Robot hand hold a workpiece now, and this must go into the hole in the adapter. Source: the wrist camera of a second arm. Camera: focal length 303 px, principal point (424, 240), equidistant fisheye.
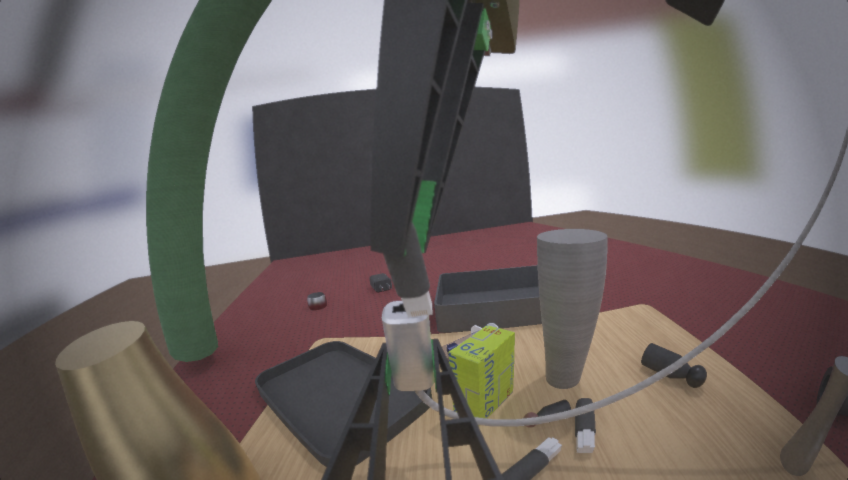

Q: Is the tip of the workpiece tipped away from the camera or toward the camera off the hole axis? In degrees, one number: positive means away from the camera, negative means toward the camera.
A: 16
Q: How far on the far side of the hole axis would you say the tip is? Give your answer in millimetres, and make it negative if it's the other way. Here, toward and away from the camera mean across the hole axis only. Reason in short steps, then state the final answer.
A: Tip at (420, 311), hole at (404, 308)
Gap along the axis ≈ 2.6 mm
Pushed straight in, it lands at (420, 315)
Its miss has a component of 8.9 px toward the camera
Scale that way ≈ 1.03 px/mm
Offset = 8.9 / 1.03 = 8.6 mm
=> -8.6
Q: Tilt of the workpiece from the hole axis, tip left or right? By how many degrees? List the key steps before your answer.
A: Tip at (420, 311)
30 mm back along its center line: (405, 262)
If it were straight, that would be at (414, 252)
The difference has a component of 10.2 px left
At about 2.35 px/mm, that's 10.2 / 2.35 = 4.3 mm
Its back end leans asin(4.3 / 30) = 8° that way, so its tip points right
=> right, 8°
